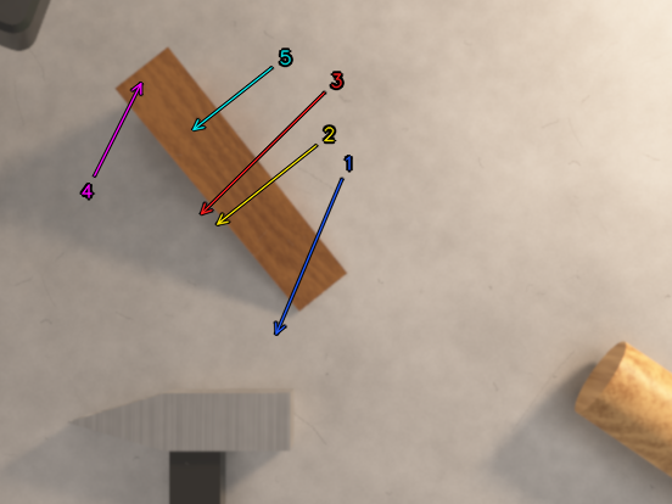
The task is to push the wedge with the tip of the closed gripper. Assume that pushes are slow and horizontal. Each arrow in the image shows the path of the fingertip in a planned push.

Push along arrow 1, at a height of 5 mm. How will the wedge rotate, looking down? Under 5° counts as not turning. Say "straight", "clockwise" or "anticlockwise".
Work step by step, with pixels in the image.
The push goes from [342, 179] to [276, 333].
In the image, it goes mostly down.
The center of mass is at [214, 157]. Projected to the push's height, it's at [218, 161].
The push's line passes right of the center of mass.
Pushing down, right of the center of mass, turns it clockwise.
Answer: clockwise
